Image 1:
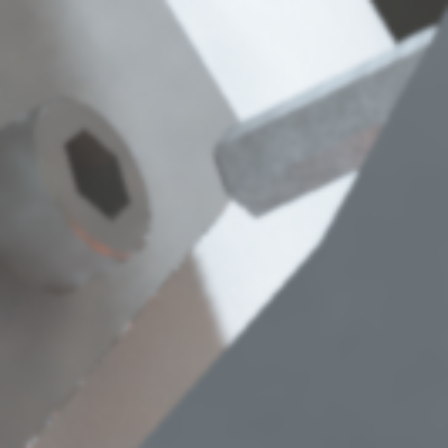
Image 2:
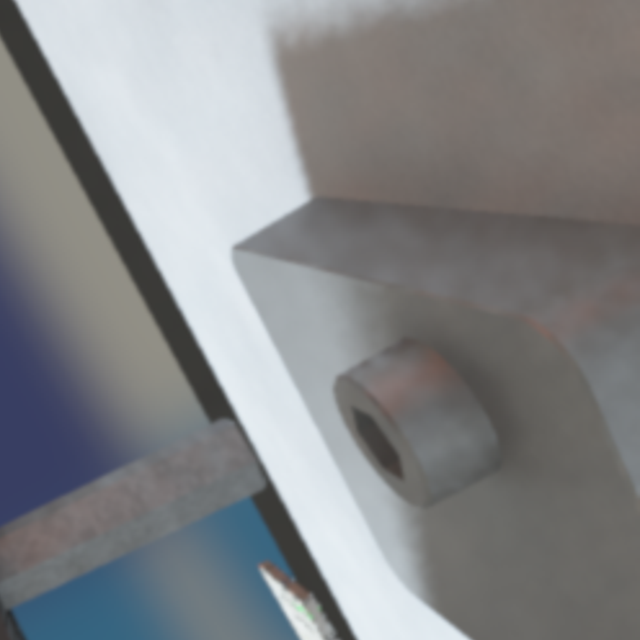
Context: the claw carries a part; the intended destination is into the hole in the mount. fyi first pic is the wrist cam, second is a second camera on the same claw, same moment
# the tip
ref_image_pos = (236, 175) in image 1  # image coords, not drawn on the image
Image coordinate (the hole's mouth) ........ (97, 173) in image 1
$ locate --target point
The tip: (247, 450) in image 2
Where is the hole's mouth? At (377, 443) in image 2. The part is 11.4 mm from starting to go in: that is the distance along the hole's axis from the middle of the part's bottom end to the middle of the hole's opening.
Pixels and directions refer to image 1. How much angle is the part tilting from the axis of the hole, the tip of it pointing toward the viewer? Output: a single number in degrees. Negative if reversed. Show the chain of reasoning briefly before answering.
If it were straight, the part would be seen about 66° from end-on
It's seen about 66° from end-on
Its rear end leans 66 - 66 = 0°
So: 0
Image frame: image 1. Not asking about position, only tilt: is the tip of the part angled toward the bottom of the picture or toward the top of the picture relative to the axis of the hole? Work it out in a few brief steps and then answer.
Tip at (236, 175)
10 mm back along its center line: (334, 128)
If it were straight, that would be at (330, 122)
The difference has a component of 7.3 px toward the bottom of the picture
At about 11.66 px/mm, that's 7.3 / 11.66 = 0.6 mm
Its rear end leans asin(0.6 / 10) = 3° that way, so its tip points toward the top of the picture
So: Up
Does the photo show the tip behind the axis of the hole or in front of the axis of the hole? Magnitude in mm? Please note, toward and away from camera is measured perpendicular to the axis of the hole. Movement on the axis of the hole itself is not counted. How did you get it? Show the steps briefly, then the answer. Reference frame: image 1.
Image 1: tip at (236, 175), hole at (97, 173)
Image 2: tip at (247, 450), hole at (377, 443)
Let g be the gap along the axis, d the offset away from image 1's camera, and s the offset downward in image 1
s ≈ 6.2 mm
In image 1 it looks 10.1 mm out along the axis: 0.88 g + 0.48 d - 0.01 s = 10.1
In image 2 it looks -5.4 mm across the axis (down is positive): -0.54 d - 0.84 s = -5.4
Solving: g = 11.4 mm, d = 0.4 mm
So: 0.4 mm behind
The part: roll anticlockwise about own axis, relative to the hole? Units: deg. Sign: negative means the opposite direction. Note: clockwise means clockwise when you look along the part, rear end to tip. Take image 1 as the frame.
+6
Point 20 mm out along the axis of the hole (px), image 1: (281, 67)
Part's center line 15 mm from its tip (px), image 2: (110, 516)
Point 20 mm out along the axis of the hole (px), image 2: (196, 540)
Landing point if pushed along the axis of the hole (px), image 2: (353, 392)
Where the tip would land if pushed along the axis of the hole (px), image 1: (132, 234)
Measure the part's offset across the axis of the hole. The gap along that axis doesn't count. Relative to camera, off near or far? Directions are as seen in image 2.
Near
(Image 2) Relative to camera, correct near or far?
Far
